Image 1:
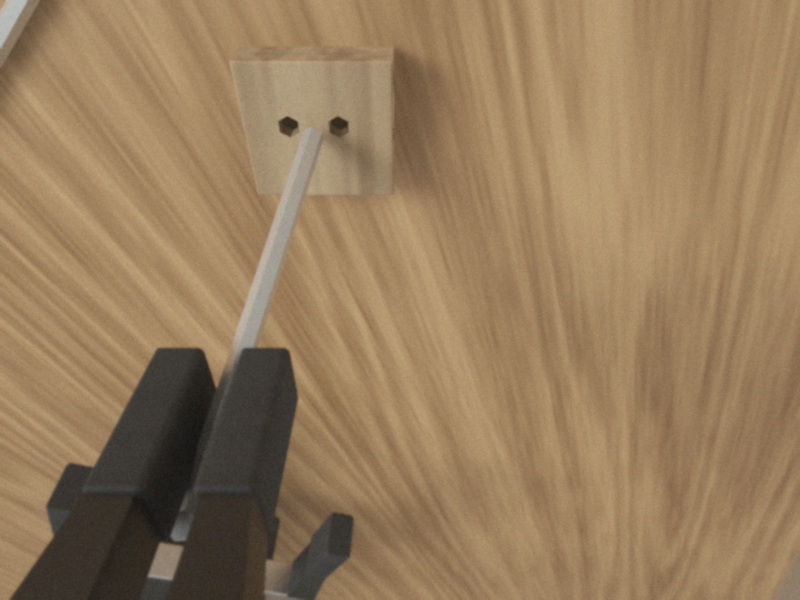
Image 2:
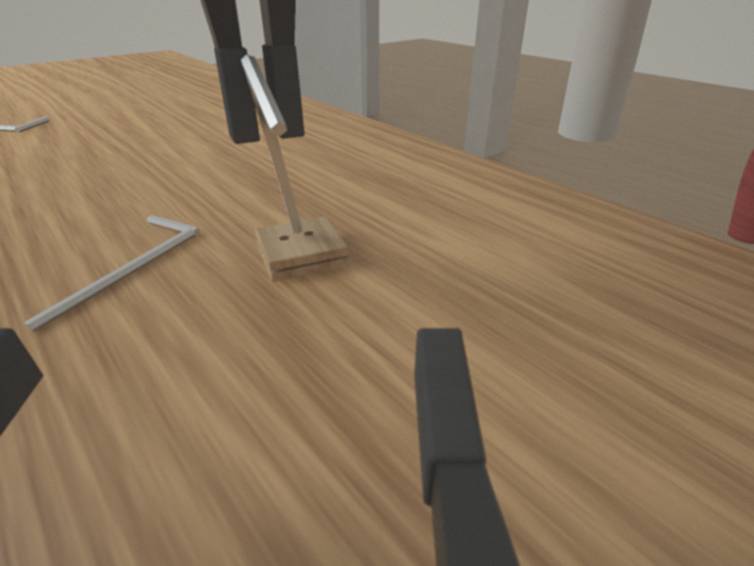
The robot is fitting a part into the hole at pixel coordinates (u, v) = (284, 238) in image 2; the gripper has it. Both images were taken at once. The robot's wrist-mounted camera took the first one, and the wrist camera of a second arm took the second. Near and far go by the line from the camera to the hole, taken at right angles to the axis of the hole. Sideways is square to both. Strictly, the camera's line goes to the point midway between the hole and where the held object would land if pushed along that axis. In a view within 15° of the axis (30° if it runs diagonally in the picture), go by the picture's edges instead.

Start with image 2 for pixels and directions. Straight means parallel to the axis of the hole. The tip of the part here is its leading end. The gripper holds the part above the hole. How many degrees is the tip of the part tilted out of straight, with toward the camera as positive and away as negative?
-25°

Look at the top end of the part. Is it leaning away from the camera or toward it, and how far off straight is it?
Toward the camera, 25 degrees

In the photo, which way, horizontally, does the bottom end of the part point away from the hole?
Right

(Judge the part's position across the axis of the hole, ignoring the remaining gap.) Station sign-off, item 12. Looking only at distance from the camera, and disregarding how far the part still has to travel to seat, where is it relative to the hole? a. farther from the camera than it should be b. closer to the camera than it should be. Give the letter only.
a

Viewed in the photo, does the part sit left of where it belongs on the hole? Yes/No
No

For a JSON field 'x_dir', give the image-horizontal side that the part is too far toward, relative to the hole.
right

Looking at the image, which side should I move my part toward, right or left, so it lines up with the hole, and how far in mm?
Left, 6.1 mm
